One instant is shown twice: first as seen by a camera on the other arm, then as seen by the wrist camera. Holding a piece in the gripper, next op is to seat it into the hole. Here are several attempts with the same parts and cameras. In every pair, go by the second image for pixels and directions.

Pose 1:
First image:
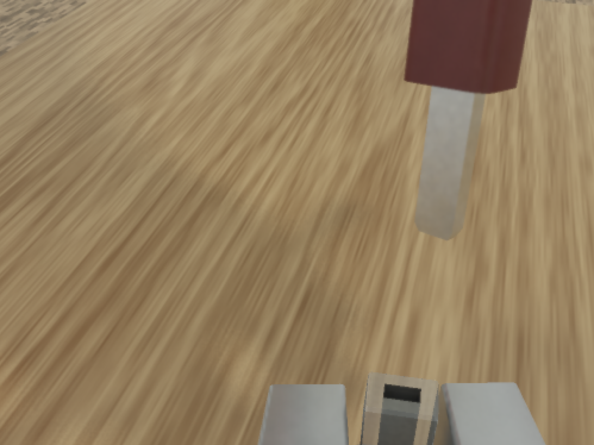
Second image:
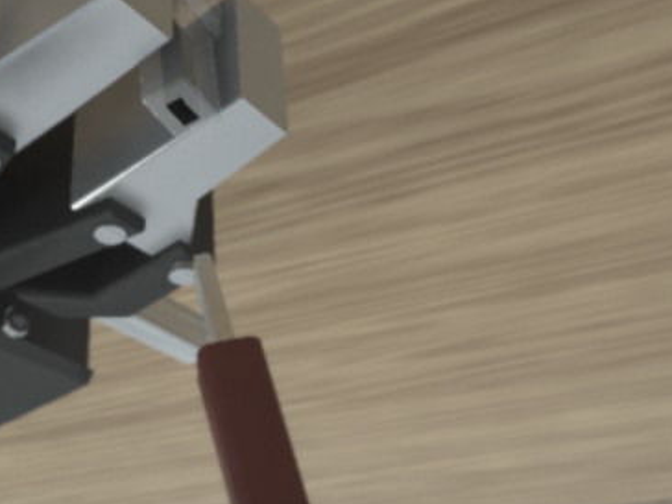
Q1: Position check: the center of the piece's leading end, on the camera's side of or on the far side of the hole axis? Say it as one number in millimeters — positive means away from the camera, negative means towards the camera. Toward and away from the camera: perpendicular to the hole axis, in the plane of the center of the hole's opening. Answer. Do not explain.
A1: 1

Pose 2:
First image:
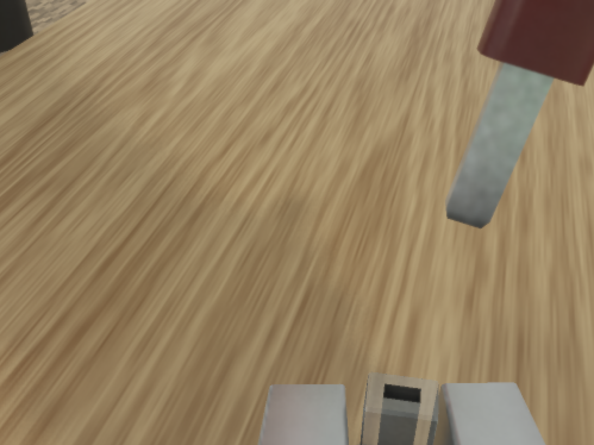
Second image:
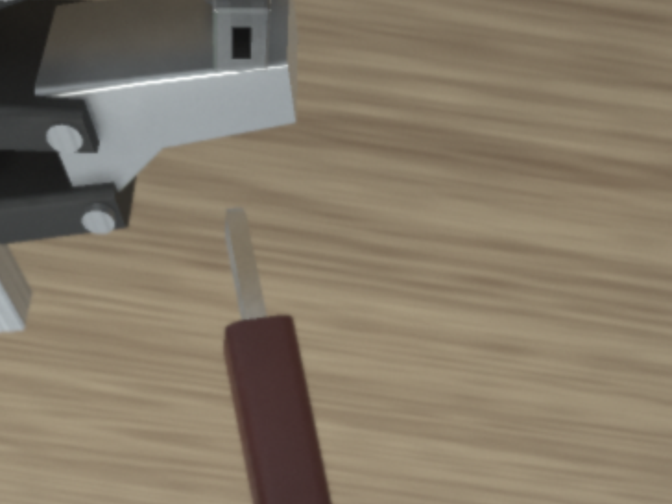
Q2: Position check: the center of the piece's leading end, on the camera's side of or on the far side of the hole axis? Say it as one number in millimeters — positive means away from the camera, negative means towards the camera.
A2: 3

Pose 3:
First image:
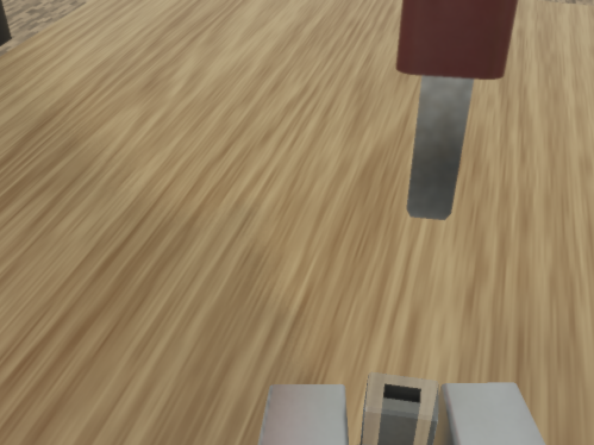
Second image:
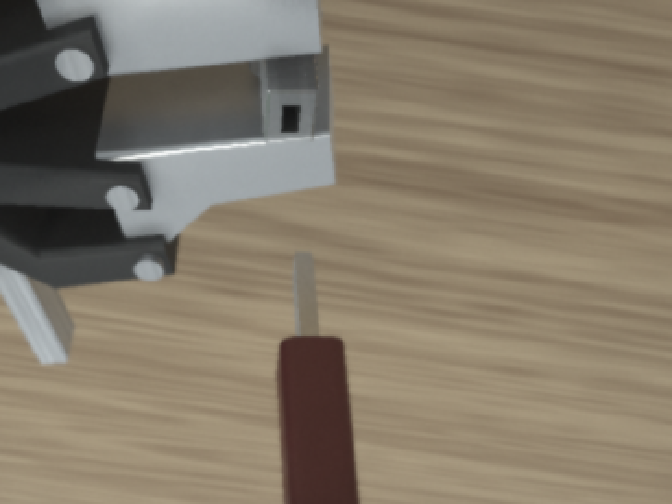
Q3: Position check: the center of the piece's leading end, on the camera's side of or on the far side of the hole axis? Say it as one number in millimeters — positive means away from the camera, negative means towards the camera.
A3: 0
